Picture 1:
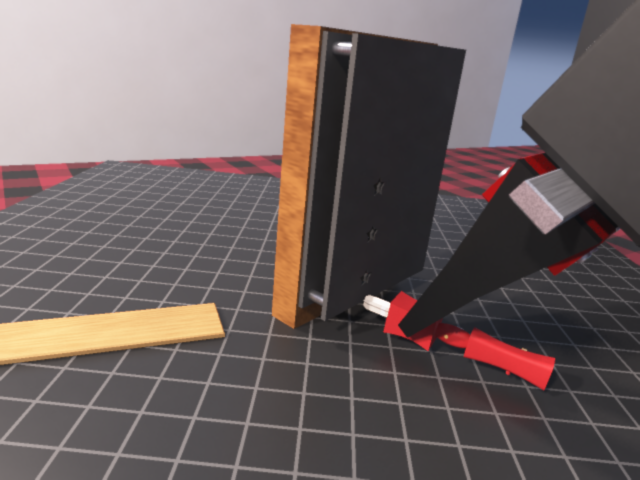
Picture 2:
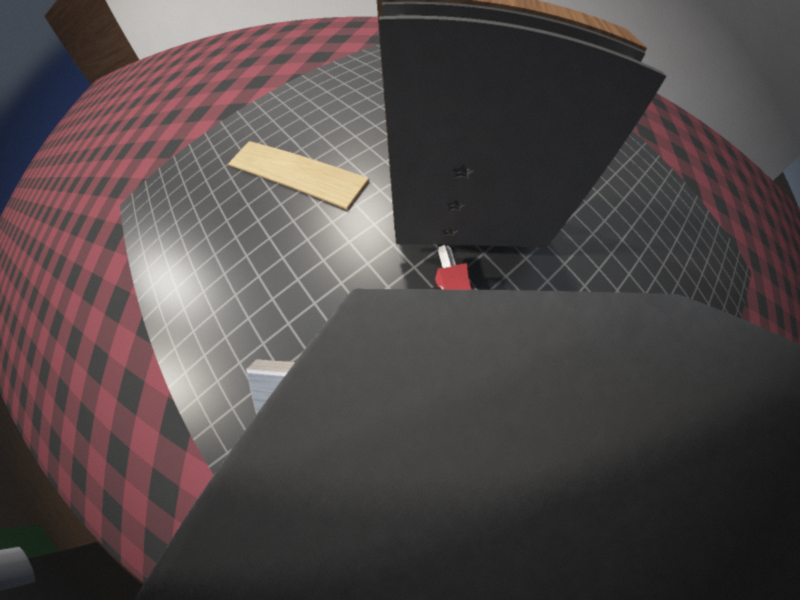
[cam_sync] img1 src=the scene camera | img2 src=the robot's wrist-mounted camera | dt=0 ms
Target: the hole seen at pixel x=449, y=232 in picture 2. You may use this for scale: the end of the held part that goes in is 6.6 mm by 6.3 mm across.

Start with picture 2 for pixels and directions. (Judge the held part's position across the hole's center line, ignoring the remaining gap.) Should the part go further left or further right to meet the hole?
right
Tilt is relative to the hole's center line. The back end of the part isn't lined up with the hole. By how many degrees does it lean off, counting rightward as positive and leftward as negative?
+11.6°
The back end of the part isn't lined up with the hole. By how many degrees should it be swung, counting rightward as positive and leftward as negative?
-11.6°
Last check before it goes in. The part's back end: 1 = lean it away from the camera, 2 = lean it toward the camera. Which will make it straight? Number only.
2
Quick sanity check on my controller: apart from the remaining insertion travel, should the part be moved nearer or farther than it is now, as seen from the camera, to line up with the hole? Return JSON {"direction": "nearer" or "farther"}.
{"direction": "nearer"}
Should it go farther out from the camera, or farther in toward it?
Farther in toward the camera, 9.4 mm.
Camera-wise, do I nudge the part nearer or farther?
nearer
